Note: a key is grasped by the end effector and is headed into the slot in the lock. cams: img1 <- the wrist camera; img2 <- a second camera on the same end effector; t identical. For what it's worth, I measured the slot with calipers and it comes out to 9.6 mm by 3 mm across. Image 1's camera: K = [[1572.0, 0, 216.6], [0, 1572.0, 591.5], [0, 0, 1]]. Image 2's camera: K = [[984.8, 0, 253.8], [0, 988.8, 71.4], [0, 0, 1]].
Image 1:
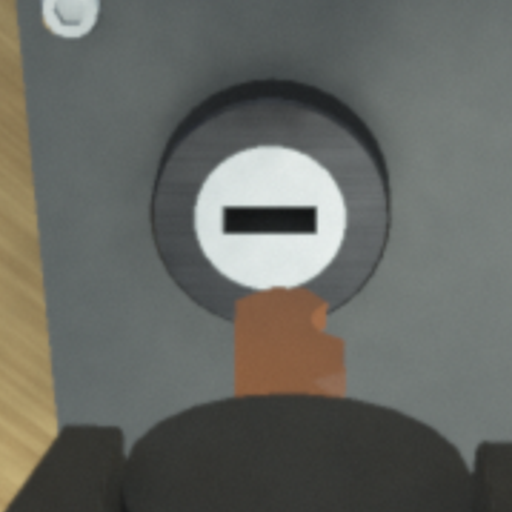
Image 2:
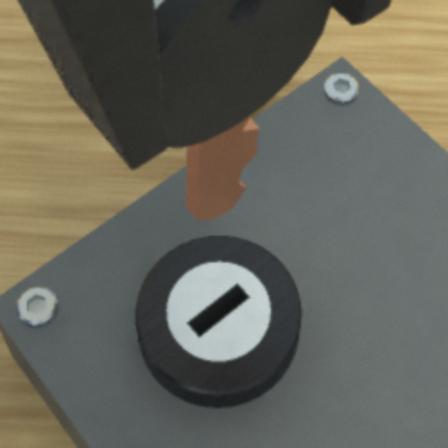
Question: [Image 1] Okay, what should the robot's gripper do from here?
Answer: Tilt the key's tail end 2.7 degrees left, pivoting on its tip. Twist it 2.1 degrees counterclockwise, as seen from its tail end. Move the key 0.002 m left and 0.003 m to the far side. Then slide it straight in.
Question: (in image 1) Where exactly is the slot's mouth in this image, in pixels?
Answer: (269, 219)
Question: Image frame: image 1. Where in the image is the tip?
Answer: (287, 299)
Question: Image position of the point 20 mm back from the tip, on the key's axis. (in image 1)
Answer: (292, 412)
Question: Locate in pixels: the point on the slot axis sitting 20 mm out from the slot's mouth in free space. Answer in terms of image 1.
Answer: (261, 306)
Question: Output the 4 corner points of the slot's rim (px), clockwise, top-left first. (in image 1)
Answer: (221, 205), (318, 205), (317, 234), (222, 234)
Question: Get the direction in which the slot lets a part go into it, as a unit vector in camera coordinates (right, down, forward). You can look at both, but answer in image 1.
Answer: [0.06, -0.58, 0.81]
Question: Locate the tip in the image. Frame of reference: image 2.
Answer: (219, 206)
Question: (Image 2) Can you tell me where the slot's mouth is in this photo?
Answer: (218, 310)
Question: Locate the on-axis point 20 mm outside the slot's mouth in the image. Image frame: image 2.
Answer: (218, 248)
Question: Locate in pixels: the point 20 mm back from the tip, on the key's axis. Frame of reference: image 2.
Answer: (226, 115)
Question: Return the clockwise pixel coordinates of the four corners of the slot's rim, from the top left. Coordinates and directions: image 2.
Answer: (186, 322), (237, 282), (250, 297), (199, 338)
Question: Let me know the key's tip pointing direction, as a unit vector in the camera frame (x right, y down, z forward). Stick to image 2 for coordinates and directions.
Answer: [-0.06, 0.61, 0.79]
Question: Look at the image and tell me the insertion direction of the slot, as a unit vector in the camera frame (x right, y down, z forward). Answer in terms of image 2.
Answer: [-0.03, 0.58, 0.81]
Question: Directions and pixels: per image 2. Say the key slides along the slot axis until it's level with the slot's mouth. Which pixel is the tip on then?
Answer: (219, 286)
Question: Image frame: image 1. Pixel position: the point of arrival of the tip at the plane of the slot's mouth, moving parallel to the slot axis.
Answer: (294, 193)
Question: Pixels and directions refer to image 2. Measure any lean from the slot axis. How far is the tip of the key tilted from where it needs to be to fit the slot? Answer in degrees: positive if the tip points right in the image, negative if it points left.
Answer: -2.1°
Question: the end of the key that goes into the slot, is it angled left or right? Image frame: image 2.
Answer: left
